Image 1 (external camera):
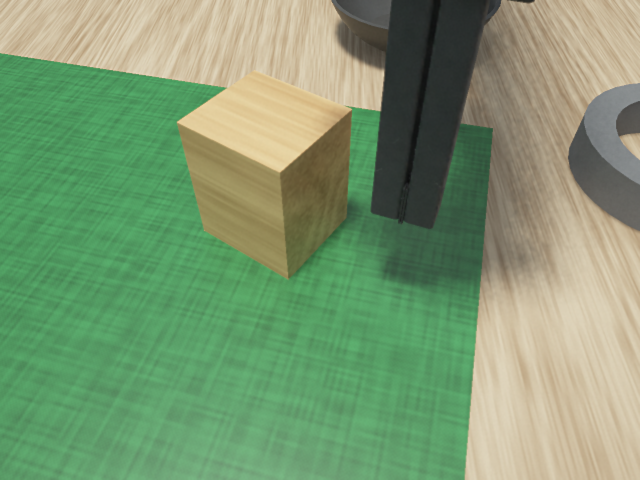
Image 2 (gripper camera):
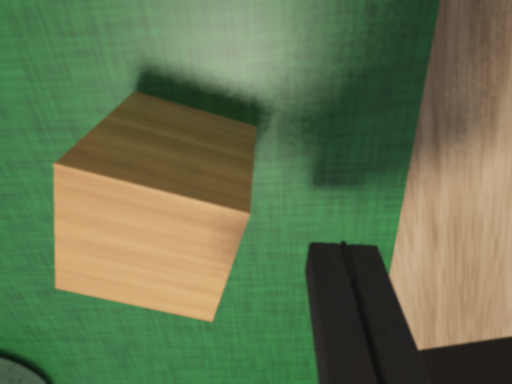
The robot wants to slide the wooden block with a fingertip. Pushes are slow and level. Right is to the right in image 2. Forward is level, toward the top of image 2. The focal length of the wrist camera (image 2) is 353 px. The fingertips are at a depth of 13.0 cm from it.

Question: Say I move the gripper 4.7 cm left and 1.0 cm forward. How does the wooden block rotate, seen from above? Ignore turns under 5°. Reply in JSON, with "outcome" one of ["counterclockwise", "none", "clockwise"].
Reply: {"outcome": "none"}

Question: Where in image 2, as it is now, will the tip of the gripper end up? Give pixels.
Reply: (211, 233)
